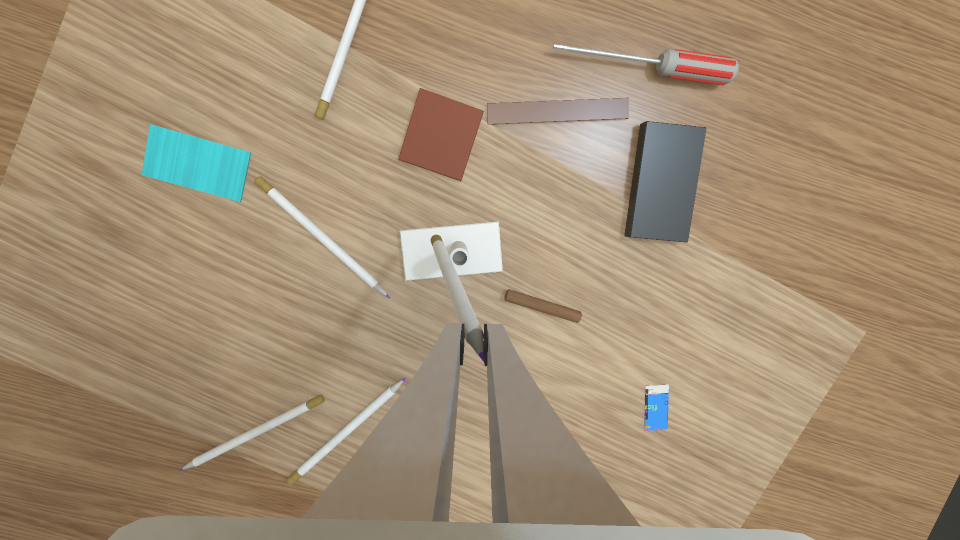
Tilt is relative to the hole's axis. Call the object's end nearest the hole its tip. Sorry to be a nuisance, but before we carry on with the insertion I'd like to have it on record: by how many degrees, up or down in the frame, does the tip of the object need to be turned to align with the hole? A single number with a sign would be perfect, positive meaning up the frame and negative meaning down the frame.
-13°

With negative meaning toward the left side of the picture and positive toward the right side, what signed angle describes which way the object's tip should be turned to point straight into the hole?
+9°

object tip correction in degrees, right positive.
9

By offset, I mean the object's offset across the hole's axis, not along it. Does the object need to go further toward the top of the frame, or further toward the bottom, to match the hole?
Further toward the bottom

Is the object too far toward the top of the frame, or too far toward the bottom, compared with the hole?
Too far toward the top

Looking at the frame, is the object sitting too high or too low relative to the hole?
Too high

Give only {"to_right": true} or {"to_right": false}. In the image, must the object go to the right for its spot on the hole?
{"to_right": true}

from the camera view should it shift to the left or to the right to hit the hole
to the right

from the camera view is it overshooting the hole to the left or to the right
to the left
